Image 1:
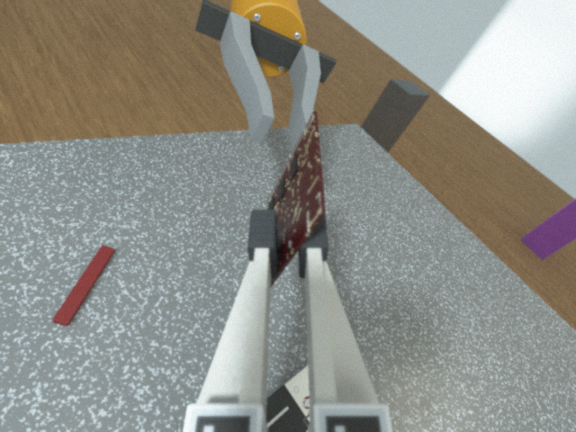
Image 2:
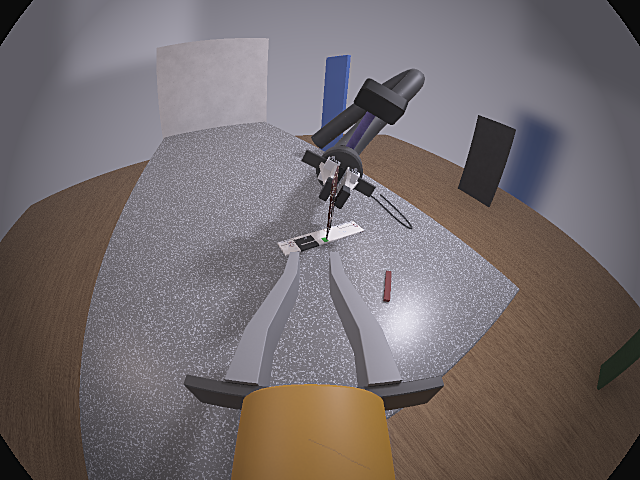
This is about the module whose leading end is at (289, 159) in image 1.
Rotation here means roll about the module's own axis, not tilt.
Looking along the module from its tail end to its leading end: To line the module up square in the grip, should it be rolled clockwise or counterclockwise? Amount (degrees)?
22.4° counterclockwise
